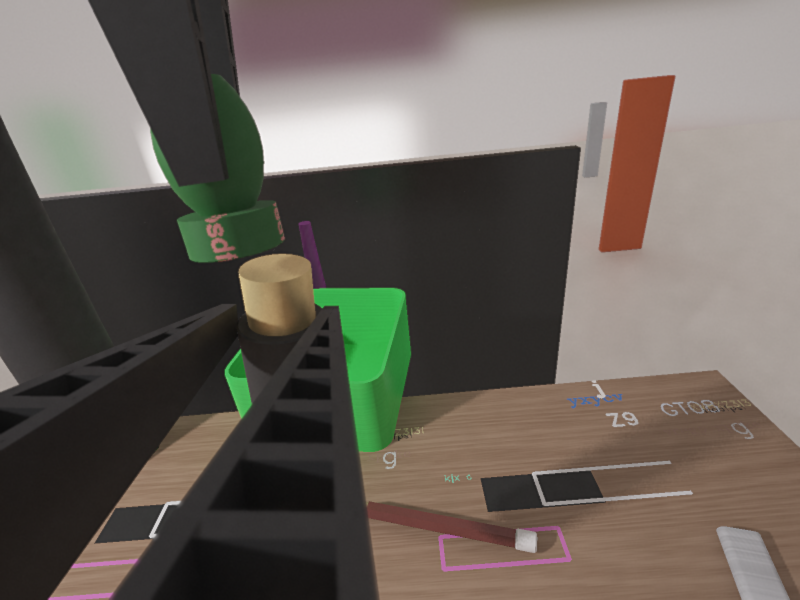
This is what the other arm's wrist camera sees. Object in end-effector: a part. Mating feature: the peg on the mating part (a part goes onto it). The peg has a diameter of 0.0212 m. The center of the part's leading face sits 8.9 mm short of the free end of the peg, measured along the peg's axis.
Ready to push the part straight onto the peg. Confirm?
No. Swing the part's tail end 6° to the right and 9° toward the viewer, pivoting on its leading end. Move the part 9.2 mm to the right and 4.5 mm away from the viewer. Then guide it straight on.
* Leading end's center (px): (238, 248)
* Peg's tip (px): (275, 267)
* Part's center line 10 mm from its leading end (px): (228, 212)
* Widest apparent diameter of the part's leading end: 96 px
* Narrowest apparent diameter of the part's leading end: 19 px
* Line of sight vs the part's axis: 79°
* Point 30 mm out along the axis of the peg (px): (261, 165)
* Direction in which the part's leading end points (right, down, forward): [0.13, 0.92, 0.37]
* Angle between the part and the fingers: 0°
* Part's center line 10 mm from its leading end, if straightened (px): (232, 213)
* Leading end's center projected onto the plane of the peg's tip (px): (243, 277)
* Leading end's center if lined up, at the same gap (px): (271, 239)
